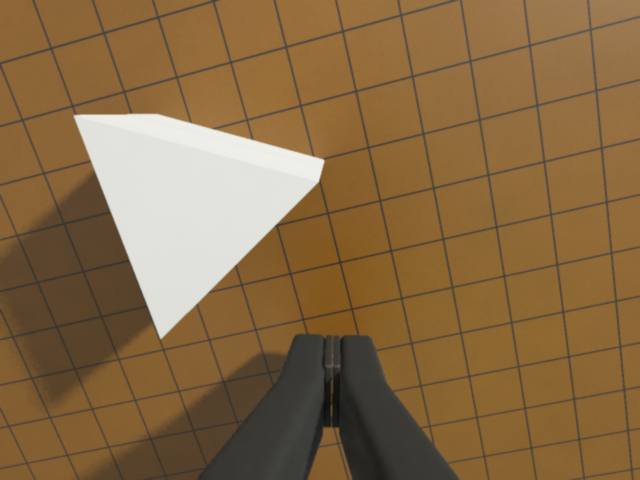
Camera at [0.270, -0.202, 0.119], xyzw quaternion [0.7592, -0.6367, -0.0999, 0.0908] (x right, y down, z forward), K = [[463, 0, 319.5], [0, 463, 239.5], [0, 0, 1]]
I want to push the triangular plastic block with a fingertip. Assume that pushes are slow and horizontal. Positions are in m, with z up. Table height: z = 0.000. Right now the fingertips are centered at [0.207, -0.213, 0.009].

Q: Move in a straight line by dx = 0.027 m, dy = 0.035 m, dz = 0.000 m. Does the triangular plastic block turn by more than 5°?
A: Yes

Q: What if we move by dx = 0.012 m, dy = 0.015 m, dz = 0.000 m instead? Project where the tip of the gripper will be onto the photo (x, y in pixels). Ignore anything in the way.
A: [283, 314]

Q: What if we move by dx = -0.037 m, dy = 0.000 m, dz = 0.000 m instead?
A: [309, 478]

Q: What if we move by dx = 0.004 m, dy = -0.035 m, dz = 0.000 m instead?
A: [465, 372]

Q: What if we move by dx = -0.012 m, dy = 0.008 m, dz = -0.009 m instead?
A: [297, 378]
